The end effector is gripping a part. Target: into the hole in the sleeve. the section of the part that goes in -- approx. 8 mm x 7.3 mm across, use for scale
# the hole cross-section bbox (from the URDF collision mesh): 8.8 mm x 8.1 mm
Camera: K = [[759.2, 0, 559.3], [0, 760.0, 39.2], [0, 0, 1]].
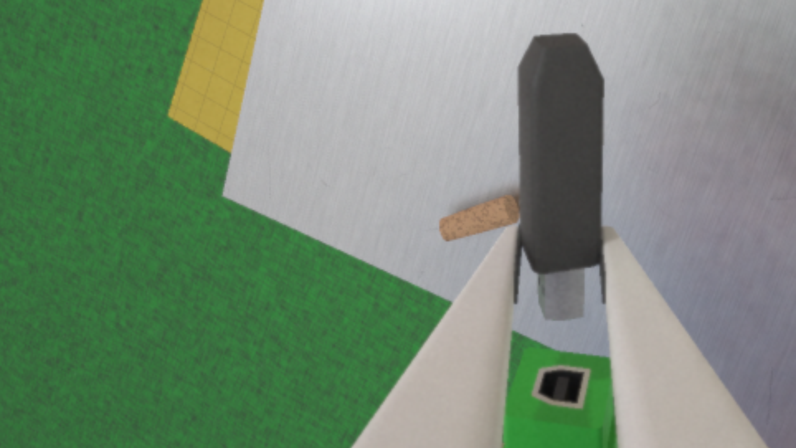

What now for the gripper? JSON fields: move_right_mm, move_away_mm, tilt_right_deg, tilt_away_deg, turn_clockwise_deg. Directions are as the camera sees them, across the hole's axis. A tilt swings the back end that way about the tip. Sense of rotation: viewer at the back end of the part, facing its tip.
{"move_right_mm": 0.2, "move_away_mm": -0.2, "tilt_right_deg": 0, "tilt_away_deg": 0, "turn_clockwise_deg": 26}
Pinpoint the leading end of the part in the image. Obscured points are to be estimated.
(559, 308)
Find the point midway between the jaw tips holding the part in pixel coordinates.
(559, 235)
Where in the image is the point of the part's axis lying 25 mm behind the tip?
(559, 190)
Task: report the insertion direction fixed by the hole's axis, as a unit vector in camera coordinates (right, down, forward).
[0.00, 0.96, 0.28]
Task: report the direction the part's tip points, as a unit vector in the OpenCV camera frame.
[0.00, 0.96, 0.28]
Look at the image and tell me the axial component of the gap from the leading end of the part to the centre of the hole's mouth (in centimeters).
1.8 cm
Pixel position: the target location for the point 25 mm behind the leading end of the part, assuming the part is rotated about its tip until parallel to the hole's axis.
(559, 190)
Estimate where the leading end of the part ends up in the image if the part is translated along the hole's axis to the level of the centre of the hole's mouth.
(559, 384)
